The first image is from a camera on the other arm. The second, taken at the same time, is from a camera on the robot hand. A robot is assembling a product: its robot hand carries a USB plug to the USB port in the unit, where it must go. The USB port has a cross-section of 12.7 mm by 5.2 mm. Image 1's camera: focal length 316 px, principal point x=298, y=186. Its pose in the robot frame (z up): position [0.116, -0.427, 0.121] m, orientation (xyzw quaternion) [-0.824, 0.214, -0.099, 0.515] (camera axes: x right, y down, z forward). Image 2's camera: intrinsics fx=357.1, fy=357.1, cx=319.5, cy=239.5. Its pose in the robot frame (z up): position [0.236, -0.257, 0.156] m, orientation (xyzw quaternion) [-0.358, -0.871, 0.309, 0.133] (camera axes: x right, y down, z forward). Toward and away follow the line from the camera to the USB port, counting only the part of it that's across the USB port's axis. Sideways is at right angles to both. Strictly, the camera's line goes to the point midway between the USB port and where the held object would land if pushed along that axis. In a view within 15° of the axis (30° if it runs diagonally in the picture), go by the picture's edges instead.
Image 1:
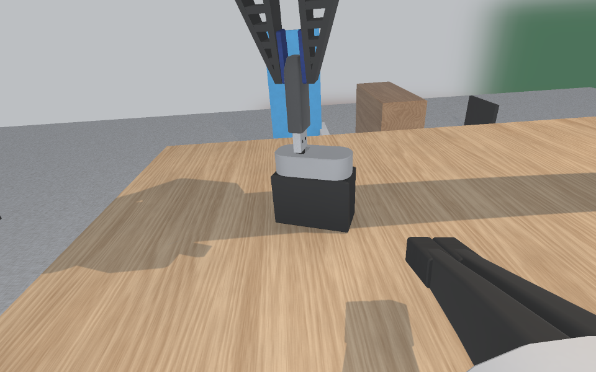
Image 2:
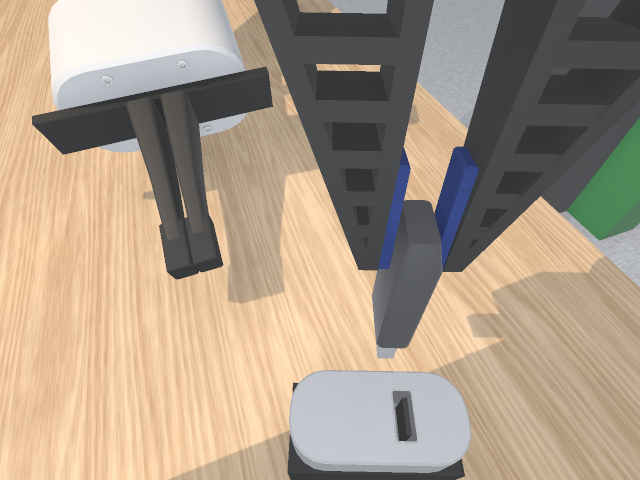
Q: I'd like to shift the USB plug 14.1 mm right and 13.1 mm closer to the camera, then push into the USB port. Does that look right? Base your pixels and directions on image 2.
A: Yes. It's already straight, so go ahead.
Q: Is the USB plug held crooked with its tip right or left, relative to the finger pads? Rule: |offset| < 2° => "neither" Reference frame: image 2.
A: neither
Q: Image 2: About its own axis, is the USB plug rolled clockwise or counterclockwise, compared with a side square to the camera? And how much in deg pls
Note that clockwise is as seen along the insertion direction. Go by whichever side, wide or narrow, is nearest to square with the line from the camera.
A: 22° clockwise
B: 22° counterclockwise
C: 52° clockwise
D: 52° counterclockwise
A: B
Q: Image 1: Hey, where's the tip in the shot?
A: x=300, y=149
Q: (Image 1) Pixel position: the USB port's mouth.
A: x=302, y=150
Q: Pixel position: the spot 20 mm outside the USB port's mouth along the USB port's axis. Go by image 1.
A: x=301, y=119
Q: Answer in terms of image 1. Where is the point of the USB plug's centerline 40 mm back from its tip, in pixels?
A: x=296, y=76
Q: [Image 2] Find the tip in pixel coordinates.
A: x=383, y=338
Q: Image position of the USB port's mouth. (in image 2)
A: x=404, y=415
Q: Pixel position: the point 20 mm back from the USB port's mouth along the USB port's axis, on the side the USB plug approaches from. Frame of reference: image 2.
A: x=420, y=393
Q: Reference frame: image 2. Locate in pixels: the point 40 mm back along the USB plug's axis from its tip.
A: x=410, y=253
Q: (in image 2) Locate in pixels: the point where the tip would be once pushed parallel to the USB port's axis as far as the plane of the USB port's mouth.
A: x=379, y=349
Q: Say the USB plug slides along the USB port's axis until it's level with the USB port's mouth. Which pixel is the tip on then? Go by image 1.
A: x=301, y=162
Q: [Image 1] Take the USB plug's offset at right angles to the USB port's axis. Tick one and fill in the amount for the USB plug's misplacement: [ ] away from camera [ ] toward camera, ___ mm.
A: Toward camera, 19.1 mm
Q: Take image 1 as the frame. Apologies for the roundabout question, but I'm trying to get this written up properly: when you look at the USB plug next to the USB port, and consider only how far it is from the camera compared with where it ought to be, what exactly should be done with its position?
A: Move it farther from the camera
